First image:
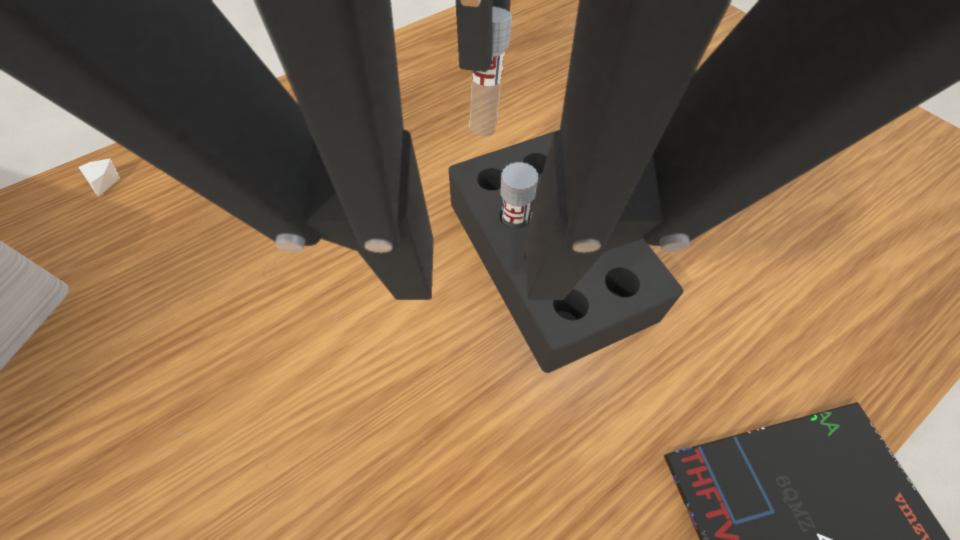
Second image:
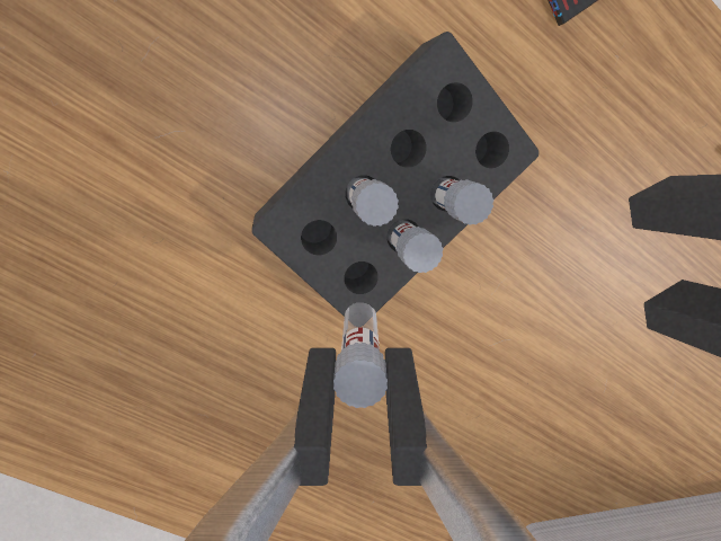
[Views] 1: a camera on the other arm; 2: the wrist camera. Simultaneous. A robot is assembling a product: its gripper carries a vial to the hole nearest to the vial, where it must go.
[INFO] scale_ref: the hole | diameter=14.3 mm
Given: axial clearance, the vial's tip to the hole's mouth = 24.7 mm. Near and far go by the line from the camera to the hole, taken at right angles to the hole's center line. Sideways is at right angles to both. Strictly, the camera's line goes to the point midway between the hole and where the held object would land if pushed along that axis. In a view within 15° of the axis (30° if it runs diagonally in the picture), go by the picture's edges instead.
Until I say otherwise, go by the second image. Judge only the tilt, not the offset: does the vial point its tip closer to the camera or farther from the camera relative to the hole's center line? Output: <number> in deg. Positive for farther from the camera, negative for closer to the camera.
5
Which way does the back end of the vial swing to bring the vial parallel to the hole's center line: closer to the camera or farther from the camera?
farther
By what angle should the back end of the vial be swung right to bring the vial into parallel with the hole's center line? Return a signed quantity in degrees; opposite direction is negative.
9
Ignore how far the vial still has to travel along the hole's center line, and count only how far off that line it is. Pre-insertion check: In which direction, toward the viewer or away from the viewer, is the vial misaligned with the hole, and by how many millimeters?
Away from the viewer, 4 mm
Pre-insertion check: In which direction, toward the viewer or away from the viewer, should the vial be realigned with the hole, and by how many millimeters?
Toward the viewer, 4 mm
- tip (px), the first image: (482, 129)
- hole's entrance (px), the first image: (491, 179)
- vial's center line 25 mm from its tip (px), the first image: (487, 73)
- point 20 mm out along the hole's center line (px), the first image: (493, 147)
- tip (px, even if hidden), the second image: (360, 316)
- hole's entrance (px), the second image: (361, 278)
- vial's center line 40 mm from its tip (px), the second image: (360, 371)
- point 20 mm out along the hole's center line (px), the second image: (370, 294)
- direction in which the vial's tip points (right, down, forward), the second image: [0.00, -0.29, 0.96]
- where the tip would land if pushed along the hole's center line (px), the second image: (350, 293)
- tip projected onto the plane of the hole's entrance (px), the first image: (482, 169)
